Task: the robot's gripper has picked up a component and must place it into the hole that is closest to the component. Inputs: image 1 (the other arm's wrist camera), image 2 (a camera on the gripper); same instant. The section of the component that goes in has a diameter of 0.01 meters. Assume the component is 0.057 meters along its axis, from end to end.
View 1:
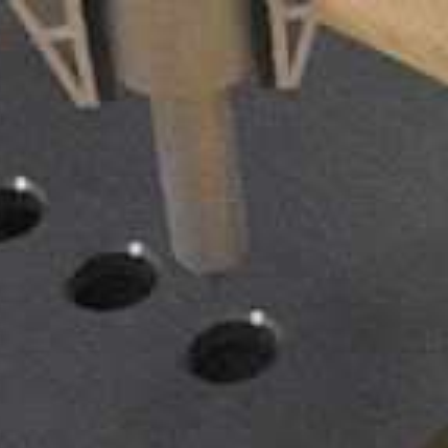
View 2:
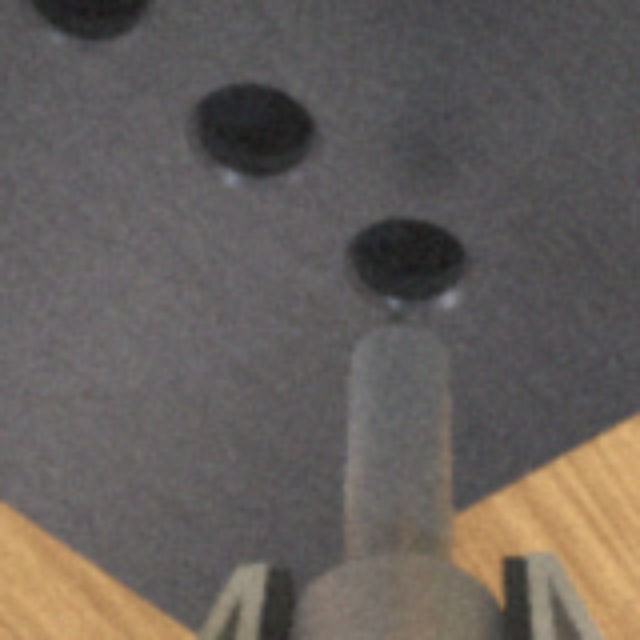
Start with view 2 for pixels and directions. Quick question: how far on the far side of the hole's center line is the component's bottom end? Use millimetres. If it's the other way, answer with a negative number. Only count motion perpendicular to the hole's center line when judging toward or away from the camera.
-2.2
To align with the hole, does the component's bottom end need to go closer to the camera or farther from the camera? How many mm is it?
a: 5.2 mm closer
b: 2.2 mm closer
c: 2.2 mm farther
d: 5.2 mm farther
c
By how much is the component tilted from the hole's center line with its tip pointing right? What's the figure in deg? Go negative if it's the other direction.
-3.9
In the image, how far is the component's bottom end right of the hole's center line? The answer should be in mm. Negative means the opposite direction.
-0.4
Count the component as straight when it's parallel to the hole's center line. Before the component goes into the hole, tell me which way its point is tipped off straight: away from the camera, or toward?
Away
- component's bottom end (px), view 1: [216, 284]
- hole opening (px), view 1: [231, 346]
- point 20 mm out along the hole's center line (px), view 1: [203, 234]
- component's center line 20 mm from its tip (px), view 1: [198, 161]
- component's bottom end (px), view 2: [399, 318]
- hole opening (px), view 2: [408, 267]
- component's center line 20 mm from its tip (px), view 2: [399, 474]
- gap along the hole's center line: 9.5 mm
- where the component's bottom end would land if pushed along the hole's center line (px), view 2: [406, 253]
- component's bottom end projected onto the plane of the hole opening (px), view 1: [228, 336]
